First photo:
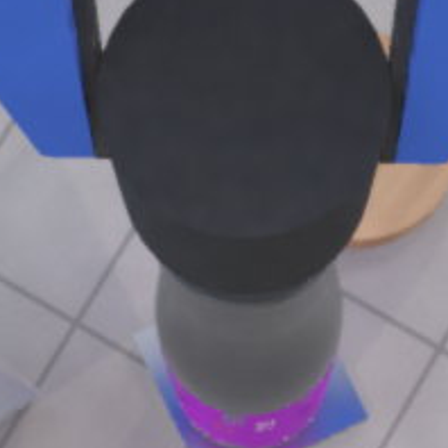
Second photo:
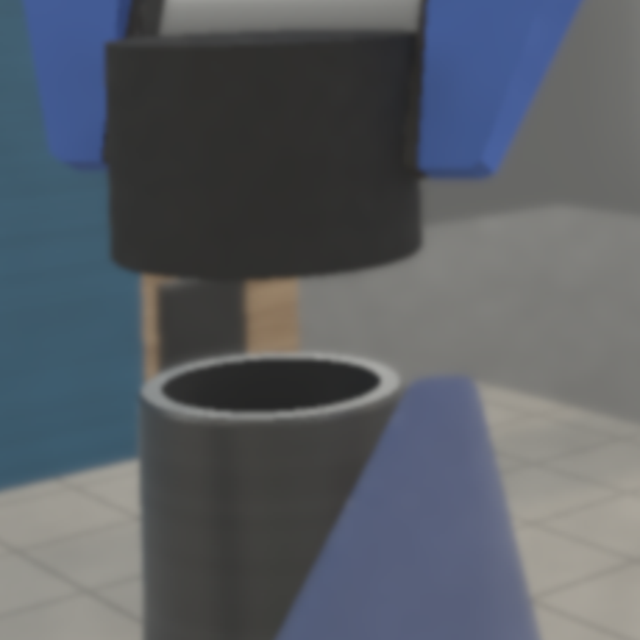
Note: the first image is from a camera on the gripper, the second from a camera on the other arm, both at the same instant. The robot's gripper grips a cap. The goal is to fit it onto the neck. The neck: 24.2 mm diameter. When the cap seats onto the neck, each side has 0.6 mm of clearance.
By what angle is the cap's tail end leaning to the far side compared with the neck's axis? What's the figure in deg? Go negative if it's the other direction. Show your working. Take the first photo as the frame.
If it were straight, the cap would be seen about 22° from end-on
It's seen about 22° from end-on
Its tail end leans 22 - 22 = 0°
So: 0
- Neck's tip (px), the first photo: [246, 209]
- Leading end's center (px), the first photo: [245, 172]
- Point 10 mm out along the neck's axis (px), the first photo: [246, 178]
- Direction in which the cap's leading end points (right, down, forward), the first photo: [0.00, 0.08, 1.00]
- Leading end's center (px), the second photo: [267, 251]
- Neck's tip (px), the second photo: [271, 383]
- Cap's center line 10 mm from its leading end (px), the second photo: [263, 140]
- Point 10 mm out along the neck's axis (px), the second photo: [267, 271]
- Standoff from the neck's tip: 11.8 mm
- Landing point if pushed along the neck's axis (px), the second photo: [271, 383]
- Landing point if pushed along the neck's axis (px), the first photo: [246, 209]
